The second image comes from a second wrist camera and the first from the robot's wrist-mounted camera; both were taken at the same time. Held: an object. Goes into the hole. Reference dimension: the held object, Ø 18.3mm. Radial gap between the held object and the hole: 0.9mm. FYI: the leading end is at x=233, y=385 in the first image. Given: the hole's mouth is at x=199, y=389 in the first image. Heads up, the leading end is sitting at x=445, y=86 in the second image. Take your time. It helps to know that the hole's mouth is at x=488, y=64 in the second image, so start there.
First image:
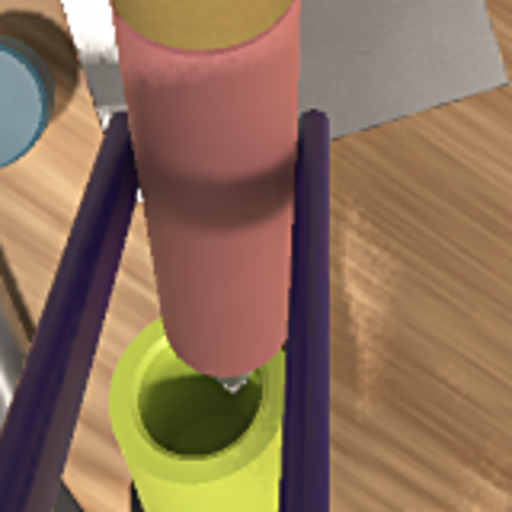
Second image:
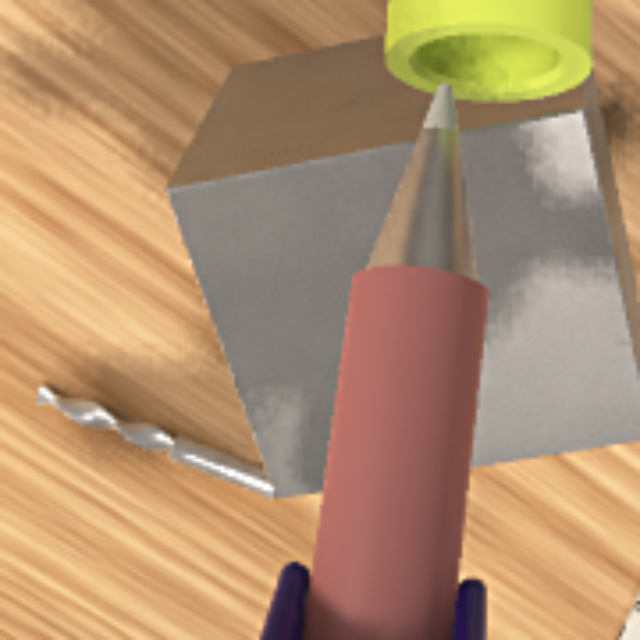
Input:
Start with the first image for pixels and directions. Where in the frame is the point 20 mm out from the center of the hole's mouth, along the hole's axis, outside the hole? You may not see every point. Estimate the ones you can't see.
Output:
x=185, y=333

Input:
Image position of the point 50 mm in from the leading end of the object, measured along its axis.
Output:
x=223, y=247

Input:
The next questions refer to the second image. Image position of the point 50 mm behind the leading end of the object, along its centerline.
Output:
x=402, y=439

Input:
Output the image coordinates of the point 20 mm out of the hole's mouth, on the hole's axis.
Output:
x=483, y=200

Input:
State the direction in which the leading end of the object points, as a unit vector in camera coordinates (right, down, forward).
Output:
[0.11, -0.94, 0.32]

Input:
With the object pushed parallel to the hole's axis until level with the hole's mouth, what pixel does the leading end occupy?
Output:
x=447, y=59

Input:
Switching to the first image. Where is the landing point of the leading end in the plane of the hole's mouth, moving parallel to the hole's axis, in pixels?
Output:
x=235, y=396

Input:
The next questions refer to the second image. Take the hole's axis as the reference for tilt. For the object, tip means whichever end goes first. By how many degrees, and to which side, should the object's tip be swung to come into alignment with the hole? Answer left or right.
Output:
4.0 degrees, left

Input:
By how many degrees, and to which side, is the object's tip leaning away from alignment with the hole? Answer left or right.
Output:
4.0 degrees, right

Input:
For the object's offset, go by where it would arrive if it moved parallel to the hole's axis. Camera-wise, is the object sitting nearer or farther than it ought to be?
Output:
nearer

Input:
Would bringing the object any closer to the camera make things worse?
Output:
Yes

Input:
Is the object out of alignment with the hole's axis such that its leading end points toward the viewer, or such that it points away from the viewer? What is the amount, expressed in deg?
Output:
Away, 3.7°

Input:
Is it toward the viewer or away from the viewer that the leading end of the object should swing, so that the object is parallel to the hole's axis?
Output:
Toward

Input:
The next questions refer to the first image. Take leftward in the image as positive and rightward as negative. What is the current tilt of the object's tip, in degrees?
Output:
2.8°

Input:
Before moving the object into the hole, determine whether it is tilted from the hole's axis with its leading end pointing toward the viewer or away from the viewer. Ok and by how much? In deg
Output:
Away, 4.7°
